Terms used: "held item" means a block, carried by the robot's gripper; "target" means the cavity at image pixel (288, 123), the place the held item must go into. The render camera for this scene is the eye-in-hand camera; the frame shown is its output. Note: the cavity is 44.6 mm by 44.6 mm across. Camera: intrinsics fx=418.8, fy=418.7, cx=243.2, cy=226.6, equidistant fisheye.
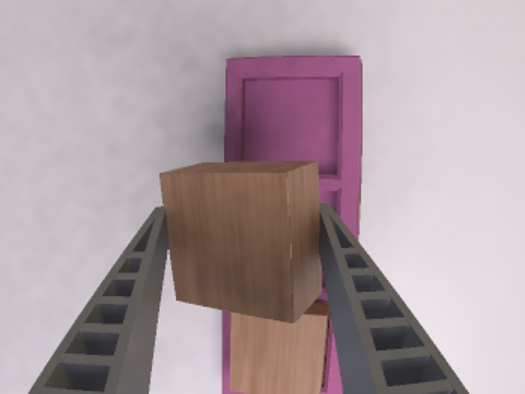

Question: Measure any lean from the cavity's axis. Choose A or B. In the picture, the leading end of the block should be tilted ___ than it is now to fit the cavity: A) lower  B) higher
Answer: A
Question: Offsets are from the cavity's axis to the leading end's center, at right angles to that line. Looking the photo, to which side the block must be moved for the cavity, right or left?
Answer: Right
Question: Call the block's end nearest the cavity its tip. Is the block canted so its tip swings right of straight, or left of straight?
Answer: Right
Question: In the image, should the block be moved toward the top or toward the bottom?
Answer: Top
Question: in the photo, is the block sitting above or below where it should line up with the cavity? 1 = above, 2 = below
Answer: 2
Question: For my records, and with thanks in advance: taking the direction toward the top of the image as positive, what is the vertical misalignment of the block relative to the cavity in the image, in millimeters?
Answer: -40 mm
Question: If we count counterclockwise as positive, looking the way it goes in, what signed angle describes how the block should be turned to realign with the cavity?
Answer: -2°
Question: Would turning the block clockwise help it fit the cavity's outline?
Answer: Yes.
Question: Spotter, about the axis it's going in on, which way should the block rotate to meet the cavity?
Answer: Clockwise
